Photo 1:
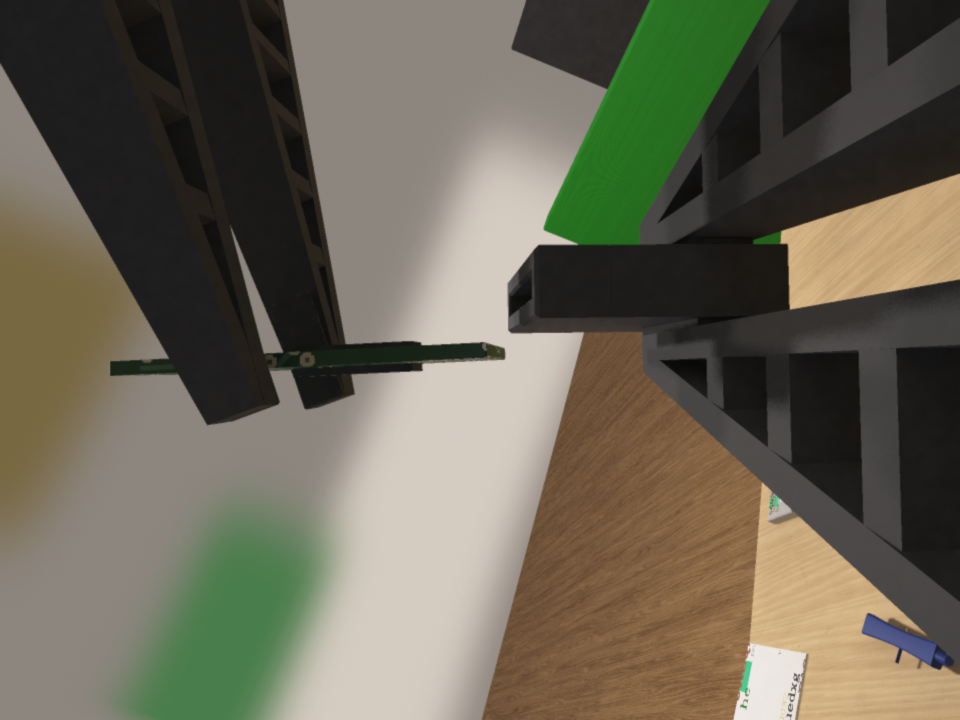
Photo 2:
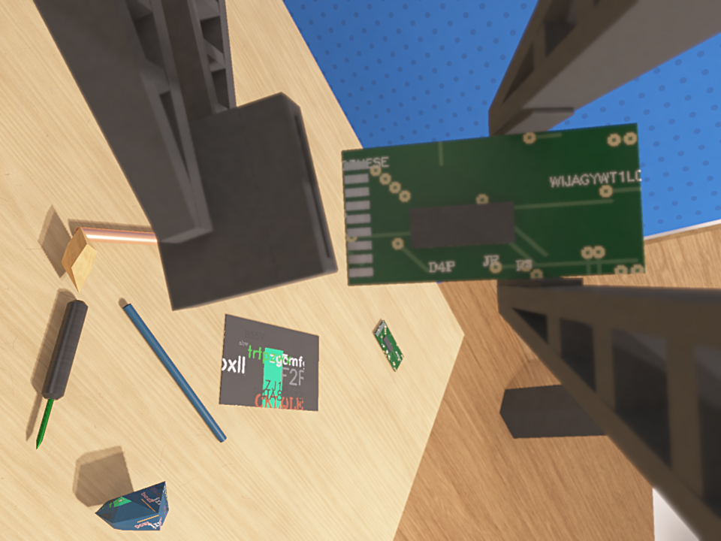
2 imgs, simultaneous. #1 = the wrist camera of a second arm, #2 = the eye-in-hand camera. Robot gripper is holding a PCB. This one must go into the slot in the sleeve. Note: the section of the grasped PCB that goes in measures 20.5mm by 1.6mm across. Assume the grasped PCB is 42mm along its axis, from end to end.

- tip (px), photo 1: x=497, y=351
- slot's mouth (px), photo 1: x=518, y=296
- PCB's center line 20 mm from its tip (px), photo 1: x=331, y=360
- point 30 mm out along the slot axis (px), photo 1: x=239, y=298
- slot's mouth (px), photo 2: x=312, y=184
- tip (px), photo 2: x=345, y=218
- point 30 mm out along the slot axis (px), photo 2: x=526, y=122
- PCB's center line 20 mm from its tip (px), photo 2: x=479, y=209
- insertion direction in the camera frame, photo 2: [-0.95, 0.24, 0.21]
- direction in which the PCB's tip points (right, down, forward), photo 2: [-0.98, 0.05, 0.19]
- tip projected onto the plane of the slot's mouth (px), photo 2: x=332, y=222
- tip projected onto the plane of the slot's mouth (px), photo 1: x=514, y=351
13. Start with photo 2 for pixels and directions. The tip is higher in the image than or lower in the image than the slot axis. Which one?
lower
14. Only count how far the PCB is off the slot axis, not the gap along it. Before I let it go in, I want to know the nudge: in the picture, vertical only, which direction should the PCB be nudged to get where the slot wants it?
Up
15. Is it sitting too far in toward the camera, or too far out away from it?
Too far out away from it
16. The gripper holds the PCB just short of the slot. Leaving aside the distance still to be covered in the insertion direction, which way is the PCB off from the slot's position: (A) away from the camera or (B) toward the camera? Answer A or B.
A
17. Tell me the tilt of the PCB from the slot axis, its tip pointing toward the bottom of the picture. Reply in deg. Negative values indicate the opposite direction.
-11
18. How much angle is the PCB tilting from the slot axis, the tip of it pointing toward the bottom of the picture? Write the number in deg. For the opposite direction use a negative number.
-11
